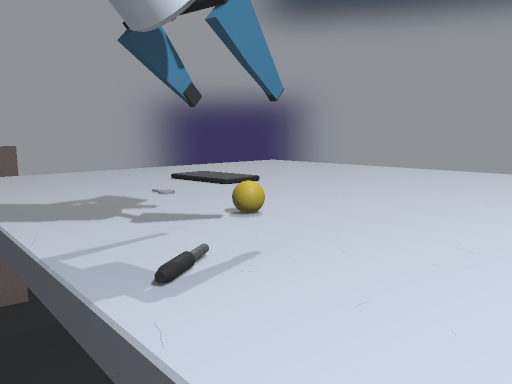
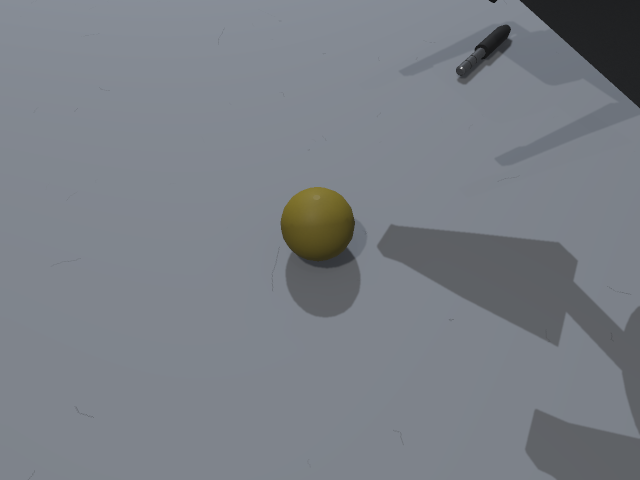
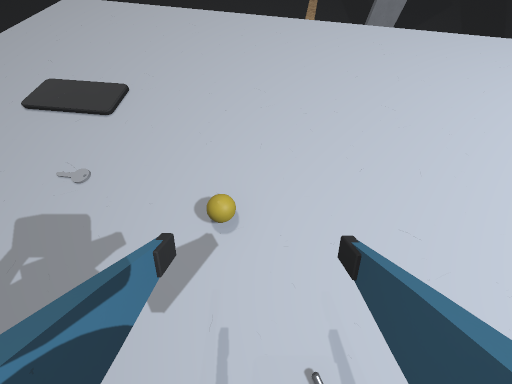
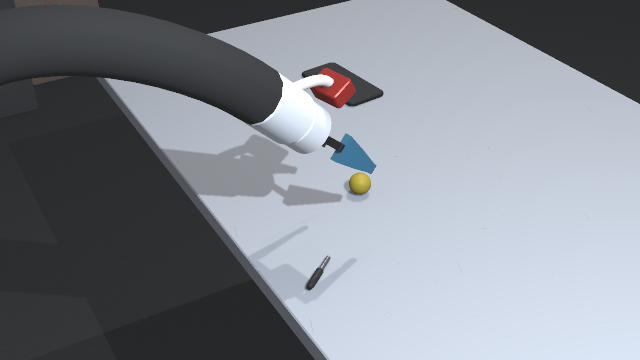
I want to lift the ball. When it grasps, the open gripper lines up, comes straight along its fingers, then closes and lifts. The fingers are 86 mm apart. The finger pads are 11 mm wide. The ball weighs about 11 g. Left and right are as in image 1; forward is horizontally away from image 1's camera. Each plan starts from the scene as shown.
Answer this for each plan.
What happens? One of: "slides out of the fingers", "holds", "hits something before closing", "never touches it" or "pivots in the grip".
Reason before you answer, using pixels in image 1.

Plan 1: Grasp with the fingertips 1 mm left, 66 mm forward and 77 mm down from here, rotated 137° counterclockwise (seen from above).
Open fingertips: (235, 178) and (240, 187)
Their height above the table: 31 mm
Way in: clear.
The fingers overlap it by 7 mm from their tips.
They meet a corner or a slope.
That's too steep for friction to hold.
Answer: slides out of the fingers

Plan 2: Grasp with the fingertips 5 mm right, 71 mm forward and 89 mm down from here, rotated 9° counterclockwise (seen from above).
Open fingertips: (209, 192) and (281, 197)
Their height above the table: 19 mm
Way in: clear.
The fingers overlap it by 13 mm from their tips.
Width at the pads: 30 mm
Once gripped, the pads press on it about 15° from head-on.
Weight: about 11 g
Center of mass: (248, 196)
The pads can hold that.
Answer: holds

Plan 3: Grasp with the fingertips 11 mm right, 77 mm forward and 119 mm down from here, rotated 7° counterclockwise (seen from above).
Open fingertips: (217, 218) and (287, 226)
Their height above the table: -11 mm
Way in: a finger hits the table at (200, 211).
Answer: hits something before closing

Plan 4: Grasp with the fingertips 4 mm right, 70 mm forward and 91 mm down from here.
Open fingertips: (213, 193) and (276, 200)
Their height above the table: 17 mm
Way in: clear.
The fingers overlap it by 12 mm from their tips.
Width at the pads: 30 mm
Once gripped, the pads press on it about 15° from head-on.
Weight: about 11 g
Center of mass: (248, 196)
The pads can hold that.
Answer: holds

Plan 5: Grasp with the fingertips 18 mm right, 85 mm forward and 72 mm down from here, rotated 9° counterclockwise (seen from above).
Open fingertips: (223, 174) and (294, 177)
Their height above the table: 36 mm
Way in: clear.
Between the pads: nothing. They close 4 mm to the side of it.
Answer: never touches it
